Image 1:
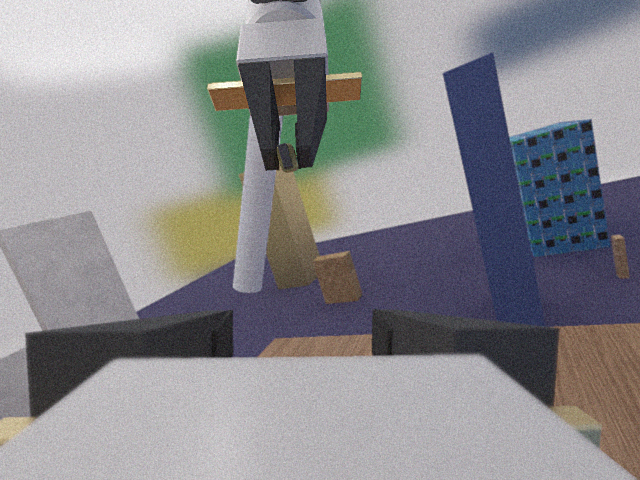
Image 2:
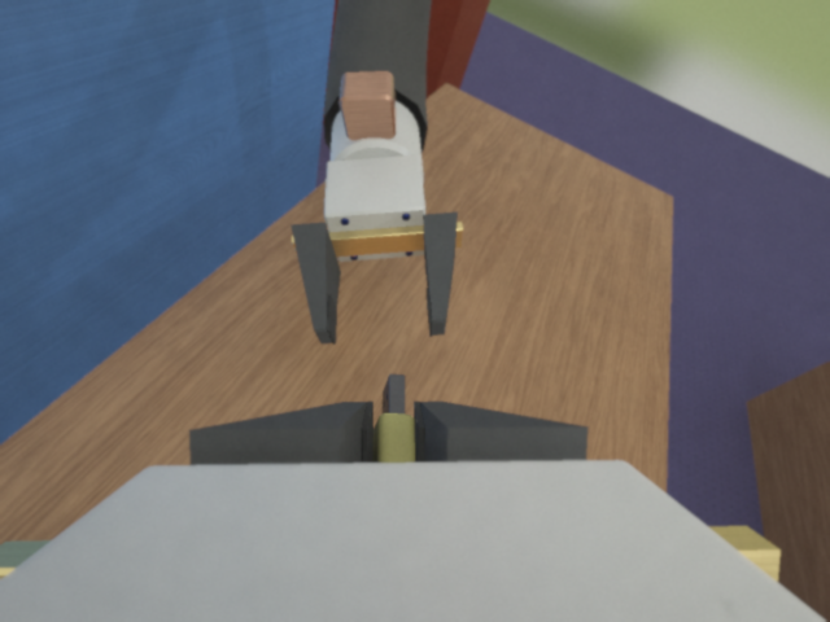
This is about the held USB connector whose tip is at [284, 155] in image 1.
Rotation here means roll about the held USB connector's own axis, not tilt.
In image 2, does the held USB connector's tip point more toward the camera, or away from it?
Away
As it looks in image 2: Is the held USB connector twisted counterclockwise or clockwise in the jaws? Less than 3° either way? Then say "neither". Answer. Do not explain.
Clockwise
